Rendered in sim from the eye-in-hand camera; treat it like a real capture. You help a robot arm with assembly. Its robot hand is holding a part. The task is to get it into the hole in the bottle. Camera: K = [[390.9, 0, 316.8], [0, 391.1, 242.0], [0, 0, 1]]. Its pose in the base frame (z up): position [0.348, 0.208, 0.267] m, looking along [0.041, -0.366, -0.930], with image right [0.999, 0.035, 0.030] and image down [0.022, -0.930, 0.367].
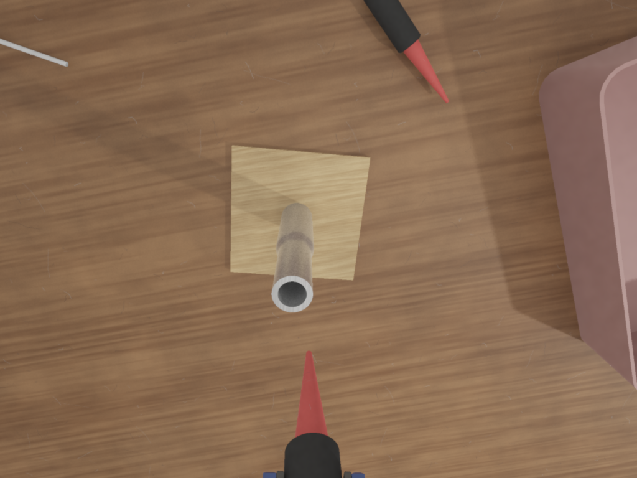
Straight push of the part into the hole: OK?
Not yet. Move the part 8.1 mm to the left and 9.4 mm nearer to the camera. Then slide it straight in.
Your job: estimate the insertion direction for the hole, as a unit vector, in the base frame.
[0.00, 0.00, -1.00]
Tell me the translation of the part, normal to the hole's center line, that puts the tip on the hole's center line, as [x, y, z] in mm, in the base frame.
[-8.1, 9.4, 0.0]
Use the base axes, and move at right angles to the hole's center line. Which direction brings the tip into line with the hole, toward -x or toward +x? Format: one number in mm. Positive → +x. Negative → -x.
-8.1
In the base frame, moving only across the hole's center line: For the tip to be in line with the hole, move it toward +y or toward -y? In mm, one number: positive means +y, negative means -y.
+9.4
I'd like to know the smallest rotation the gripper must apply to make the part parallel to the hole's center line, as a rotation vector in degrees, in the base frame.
[-2, -1, 0]
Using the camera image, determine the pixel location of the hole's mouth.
(292, 294)
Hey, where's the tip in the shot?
(308, 352)
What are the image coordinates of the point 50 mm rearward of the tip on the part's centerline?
(312, 459)
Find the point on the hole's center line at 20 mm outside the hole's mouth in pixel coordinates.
(290, 316)
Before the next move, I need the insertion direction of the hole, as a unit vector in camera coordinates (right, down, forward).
[-0.03, -0.37, 0.93]
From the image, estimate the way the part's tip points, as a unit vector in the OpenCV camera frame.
[-0.04, -0.40, 0.92]
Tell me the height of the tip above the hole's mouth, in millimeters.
33.5 mm
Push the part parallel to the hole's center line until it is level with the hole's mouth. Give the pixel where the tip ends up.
(308, 311)
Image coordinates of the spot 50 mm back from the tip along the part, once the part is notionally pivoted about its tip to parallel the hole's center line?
(310, 455)
